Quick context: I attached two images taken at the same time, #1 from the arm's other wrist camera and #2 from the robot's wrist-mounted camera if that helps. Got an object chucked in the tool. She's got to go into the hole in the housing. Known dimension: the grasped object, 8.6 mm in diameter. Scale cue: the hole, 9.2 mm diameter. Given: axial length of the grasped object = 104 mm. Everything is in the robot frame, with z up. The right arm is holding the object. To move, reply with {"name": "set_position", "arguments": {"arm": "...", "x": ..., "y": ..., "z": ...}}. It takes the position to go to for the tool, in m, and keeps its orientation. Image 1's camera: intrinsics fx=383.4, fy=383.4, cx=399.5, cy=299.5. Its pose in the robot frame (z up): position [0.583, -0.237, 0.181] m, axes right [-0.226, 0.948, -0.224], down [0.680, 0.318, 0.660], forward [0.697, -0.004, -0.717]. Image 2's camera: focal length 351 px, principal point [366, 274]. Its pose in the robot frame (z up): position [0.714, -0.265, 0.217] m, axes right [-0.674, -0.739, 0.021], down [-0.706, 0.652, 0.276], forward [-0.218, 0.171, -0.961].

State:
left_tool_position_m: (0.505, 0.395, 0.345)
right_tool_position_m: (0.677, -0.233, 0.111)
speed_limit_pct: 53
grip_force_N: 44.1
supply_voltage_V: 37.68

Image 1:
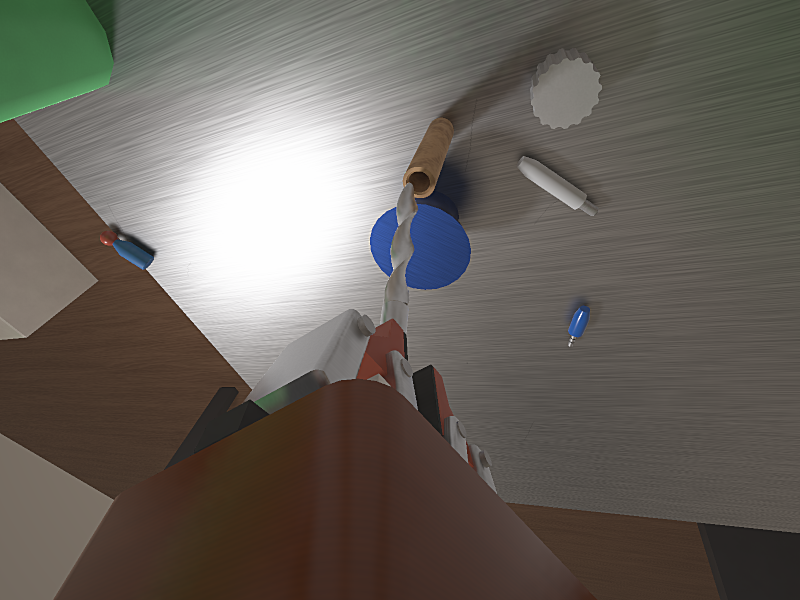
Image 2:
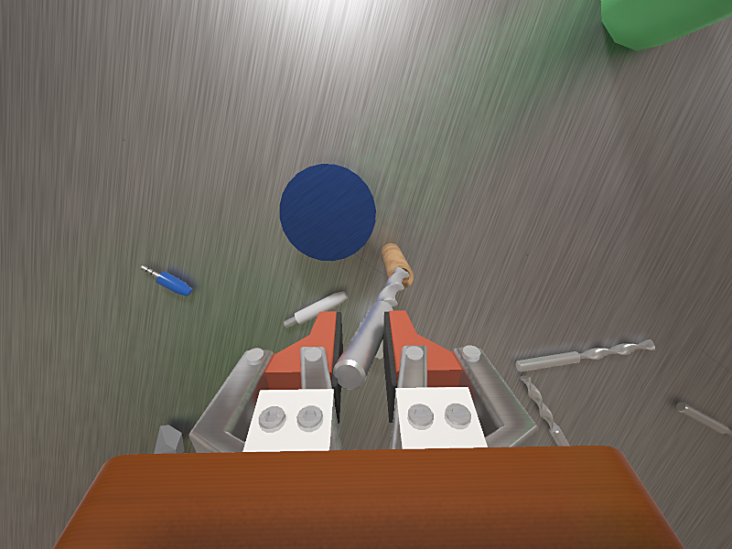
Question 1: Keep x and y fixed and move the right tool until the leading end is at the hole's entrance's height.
{"name": "set_position", "arguments": {"arm": "right", "x": 0.677, "y": -0.233, "z": 0.107}}
